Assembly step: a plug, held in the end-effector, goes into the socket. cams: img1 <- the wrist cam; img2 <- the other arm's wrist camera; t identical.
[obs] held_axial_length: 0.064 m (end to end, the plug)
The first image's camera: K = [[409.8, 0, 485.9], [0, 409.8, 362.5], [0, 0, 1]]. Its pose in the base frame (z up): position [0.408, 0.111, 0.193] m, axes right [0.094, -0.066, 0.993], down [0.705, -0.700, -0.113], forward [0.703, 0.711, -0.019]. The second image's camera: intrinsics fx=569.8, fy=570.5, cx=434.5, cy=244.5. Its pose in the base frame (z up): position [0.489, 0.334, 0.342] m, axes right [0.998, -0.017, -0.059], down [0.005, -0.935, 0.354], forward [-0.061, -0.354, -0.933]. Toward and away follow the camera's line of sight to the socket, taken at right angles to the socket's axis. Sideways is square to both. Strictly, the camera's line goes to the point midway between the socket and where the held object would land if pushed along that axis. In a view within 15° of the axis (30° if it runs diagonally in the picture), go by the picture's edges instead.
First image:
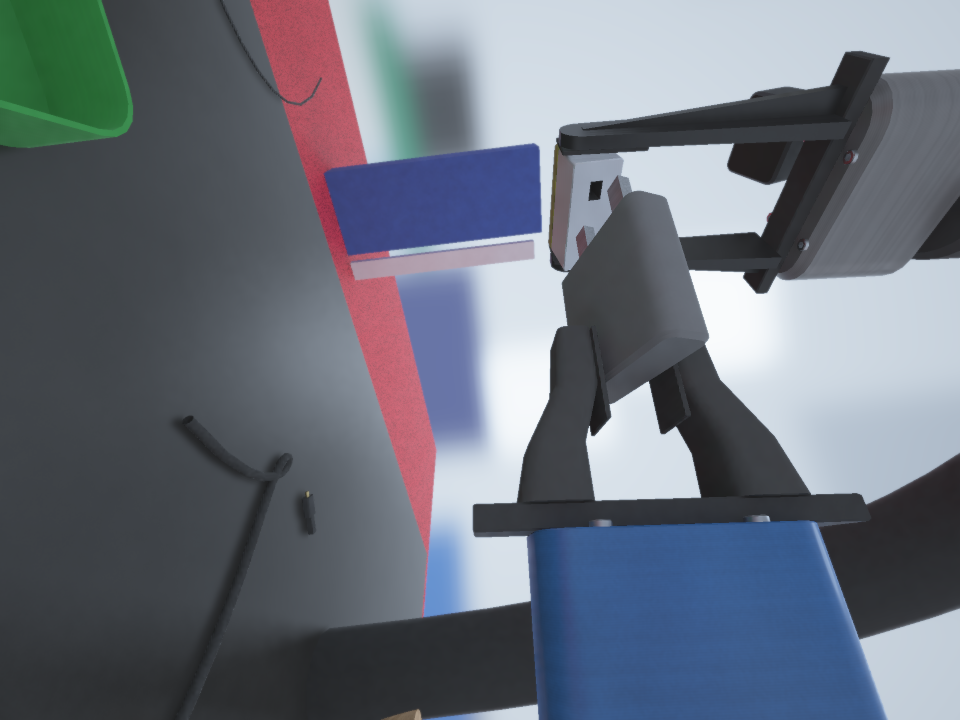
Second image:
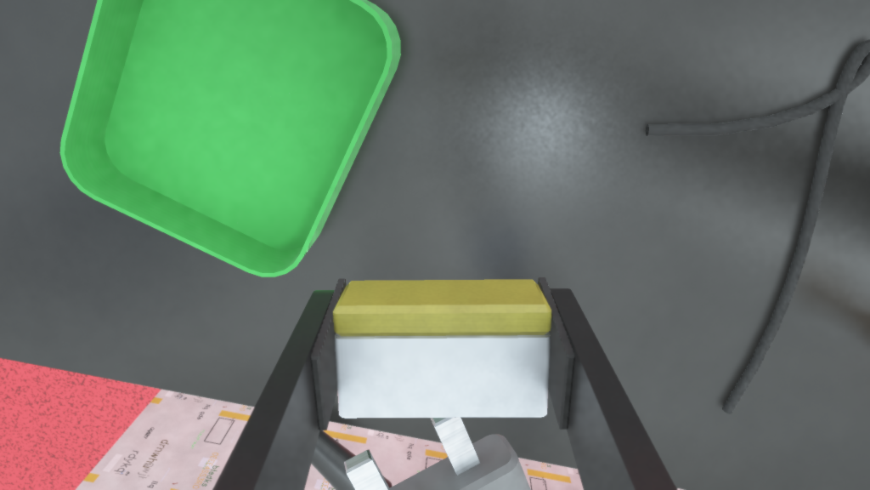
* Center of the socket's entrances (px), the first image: (591, 219)
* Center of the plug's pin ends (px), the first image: (599, 208)
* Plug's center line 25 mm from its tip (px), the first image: (611, 265)
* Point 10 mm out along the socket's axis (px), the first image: (601, 231)
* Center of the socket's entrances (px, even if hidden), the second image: (442, 395)
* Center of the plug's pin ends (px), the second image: (401, 436)
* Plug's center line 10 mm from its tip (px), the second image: (416, 468)
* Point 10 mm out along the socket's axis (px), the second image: (443, 436)
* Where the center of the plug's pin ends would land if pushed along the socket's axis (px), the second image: (399, 389)
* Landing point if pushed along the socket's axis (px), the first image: (587, 195)

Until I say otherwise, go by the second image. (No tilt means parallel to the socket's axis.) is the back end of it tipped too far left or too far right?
right

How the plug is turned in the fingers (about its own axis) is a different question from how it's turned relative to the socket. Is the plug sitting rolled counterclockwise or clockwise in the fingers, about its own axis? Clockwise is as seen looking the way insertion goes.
Clockwise

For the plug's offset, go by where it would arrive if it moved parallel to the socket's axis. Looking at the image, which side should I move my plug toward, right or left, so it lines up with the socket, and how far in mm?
Right, 10 mm

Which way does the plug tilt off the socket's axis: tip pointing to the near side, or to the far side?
Near side

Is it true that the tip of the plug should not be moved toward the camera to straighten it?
Yes

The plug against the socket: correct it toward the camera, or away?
toward the camera

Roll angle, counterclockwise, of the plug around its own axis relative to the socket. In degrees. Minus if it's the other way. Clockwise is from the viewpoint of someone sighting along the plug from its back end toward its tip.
-17

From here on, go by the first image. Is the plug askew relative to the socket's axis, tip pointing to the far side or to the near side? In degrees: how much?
8° to the near side

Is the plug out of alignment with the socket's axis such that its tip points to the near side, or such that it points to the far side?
Near side
